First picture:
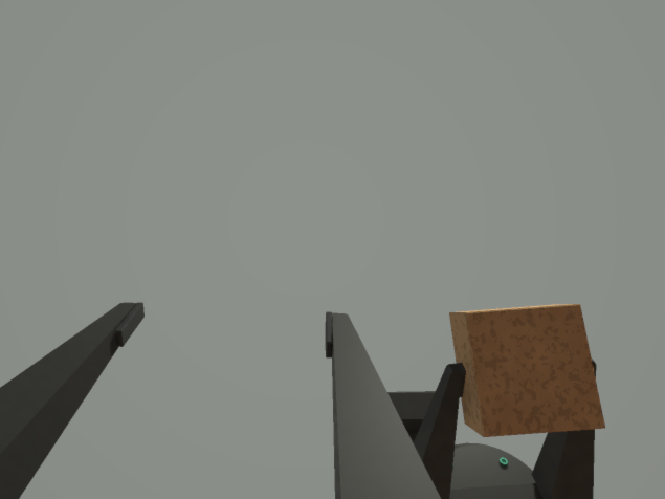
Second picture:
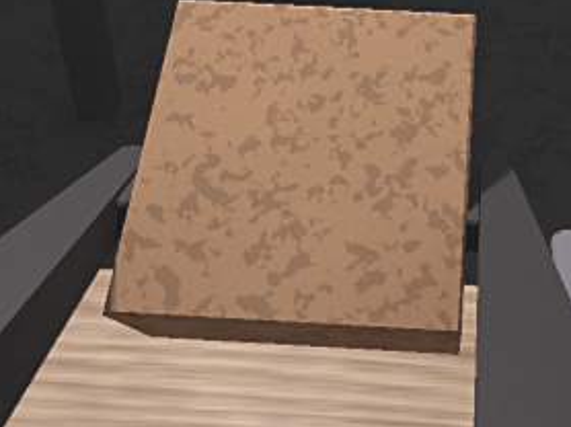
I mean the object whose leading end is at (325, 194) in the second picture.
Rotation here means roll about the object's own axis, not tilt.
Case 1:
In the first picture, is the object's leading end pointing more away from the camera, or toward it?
toward
